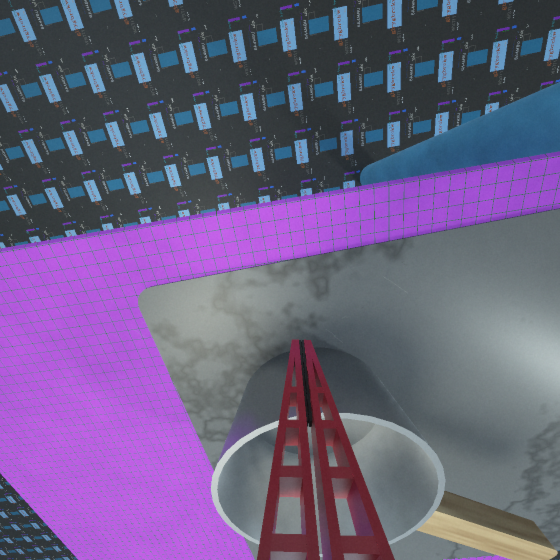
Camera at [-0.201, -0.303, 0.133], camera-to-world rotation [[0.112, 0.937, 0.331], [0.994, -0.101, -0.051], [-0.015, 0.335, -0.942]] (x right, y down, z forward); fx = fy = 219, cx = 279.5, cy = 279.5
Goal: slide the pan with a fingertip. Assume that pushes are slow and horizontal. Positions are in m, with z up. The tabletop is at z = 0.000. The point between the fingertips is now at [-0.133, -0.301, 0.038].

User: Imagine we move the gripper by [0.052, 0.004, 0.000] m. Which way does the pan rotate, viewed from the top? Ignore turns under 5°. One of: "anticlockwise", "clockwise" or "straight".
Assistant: straight

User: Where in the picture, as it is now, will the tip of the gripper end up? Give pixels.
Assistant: [314, 416]

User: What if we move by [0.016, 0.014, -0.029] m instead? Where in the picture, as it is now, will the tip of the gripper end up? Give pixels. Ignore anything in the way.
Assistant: [320, 334]
